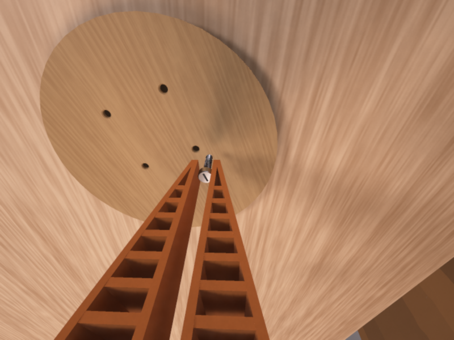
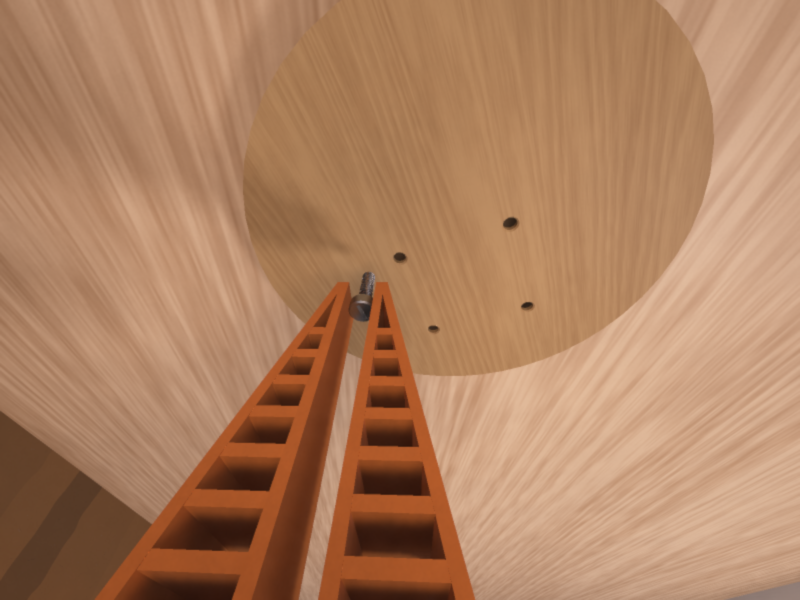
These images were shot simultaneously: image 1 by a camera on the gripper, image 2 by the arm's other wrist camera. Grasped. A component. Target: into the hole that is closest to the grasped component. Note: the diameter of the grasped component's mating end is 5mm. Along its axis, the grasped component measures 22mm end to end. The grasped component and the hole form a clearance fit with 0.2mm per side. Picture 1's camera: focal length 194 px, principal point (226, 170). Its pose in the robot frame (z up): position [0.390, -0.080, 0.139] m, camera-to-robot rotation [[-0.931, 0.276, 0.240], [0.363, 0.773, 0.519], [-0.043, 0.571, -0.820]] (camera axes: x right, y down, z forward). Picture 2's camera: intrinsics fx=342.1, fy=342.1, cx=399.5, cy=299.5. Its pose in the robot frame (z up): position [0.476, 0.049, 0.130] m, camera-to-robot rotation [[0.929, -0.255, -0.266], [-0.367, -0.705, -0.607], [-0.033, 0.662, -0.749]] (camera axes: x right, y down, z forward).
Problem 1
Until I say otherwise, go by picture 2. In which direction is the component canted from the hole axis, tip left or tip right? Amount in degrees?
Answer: 1 degree right
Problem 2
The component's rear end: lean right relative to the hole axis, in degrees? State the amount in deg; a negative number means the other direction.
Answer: -1
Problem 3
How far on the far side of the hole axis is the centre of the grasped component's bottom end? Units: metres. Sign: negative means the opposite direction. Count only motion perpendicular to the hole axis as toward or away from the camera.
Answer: 0.0020
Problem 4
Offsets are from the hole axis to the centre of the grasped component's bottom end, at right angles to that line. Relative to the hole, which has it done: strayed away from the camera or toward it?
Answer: away
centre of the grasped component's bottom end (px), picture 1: (209, 157)
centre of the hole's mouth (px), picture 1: (195, 149)
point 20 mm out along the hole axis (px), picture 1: (190, 163)
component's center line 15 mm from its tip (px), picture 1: (206, 170)
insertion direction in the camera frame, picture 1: [0.04, -0.57, 0.82]
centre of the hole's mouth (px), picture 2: (399, 258)
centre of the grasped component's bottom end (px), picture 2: (369, 276)
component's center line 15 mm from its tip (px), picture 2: (364, 300)
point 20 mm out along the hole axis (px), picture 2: (397, 289)
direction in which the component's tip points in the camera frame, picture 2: [0.04, -0.62, 0.79]
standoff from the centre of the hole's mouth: 0.0118 m
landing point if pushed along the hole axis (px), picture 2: (371, 259)
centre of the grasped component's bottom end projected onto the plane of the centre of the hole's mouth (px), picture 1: (211, 149)
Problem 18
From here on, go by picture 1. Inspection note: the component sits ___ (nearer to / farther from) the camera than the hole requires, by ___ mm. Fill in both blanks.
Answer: Nearer to, 4.1 mm
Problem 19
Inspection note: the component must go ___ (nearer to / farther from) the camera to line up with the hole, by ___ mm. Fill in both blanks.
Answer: Farther from, 4.1 mm
